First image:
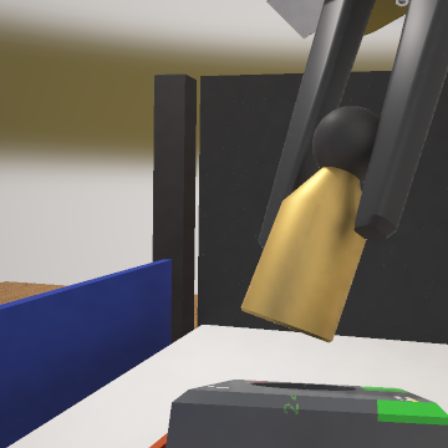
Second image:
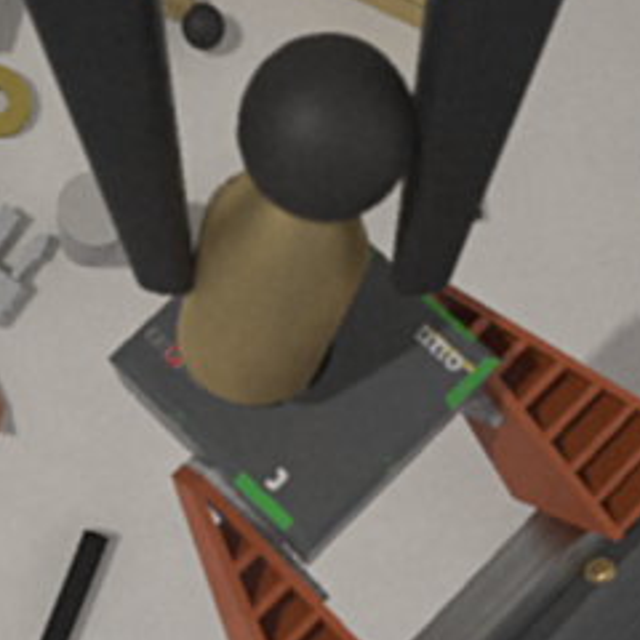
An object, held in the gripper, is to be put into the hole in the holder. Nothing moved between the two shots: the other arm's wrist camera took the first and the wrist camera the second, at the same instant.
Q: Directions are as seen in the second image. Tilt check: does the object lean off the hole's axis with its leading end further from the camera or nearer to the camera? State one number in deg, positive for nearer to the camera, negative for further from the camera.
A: 9

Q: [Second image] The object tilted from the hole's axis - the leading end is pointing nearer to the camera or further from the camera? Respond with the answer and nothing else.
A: nearer

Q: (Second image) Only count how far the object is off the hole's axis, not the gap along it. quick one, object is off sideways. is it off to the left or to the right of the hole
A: to the left

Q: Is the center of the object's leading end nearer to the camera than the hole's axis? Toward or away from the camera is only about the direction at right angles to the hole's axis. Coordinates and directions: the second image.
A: yes

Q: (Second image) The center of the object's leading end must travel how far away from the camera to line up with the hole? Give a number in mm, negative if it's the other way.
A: 3.9

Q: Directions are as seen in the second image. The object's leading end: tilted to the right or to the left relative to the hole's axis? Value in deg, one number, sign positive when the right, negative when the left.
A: -14

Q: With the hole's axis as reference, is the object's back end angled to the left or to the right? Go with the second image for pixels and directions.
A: right
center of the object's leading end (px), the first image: (285, 326)
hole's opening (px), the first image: (303, 386)
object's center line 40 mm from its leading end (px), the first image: (353, 140)
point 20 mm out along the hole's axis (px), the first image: (309, 277)
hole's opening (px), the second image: (262, 337)
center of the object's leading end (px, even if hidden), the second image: (248, 341)
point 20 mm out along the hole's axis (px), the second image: (256, 279)
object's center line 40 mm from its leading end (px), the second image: (330, 120)
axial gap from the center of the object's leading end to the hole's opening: 10.2 mm
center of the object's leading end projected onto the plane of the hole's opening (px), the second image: (252, 366)
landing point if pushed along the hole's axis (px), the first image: (281, 385)

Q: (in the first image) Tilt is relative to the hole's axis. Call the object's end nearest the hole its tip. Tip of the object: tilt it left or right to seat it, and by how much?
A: Right by 17°

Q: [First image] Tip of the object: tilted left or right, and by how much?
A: Left by 17°
